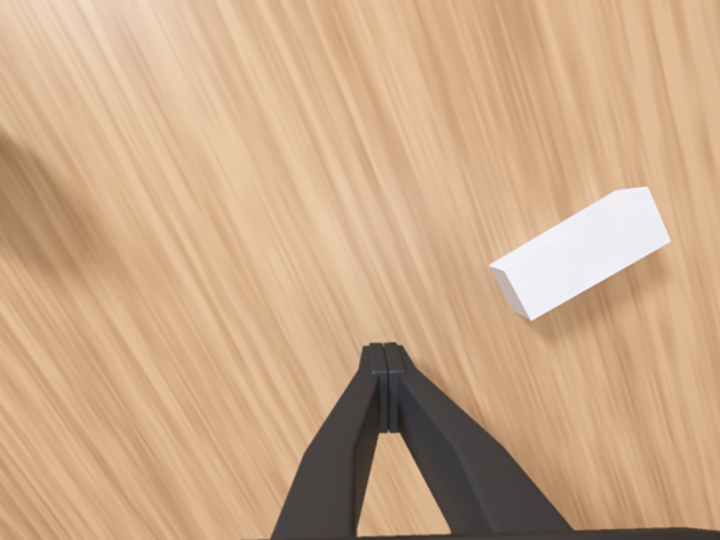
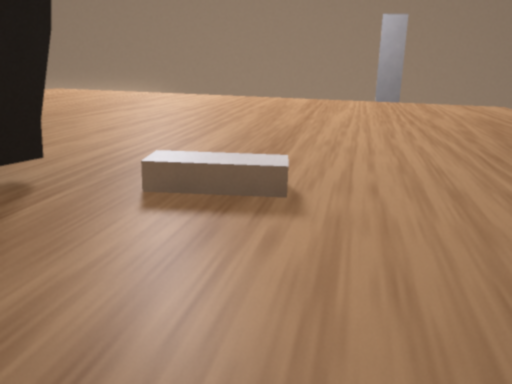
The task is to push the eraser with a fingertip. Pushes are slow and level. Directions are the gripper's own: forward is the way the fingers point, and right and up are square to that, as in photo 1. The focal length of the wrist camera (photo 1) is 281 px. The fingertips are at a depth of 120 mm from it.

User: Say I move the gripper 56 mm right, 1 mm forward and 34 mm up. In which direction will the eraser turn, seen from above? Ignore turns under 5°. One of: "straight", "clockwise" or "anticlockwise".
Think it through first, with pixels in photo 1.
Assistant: The push goes from (382, 368) to (520, 288).
In photo 1, it goes mostly right.
The center of mass is at (574, 254).
The push's line passes through the center of mass.
Pushing right, through the center of mass, slides it with almost no turn.
Answer: straight

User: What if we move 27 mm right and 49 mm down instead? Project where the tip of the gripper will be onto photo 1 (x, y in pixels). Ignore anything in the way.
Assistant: (442, 464)

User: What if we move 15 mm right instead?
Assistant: (417, 368)

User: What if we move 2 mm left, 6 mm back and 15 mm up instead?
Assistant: (378, 342)

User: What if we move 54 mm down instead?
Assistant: (383, 475)
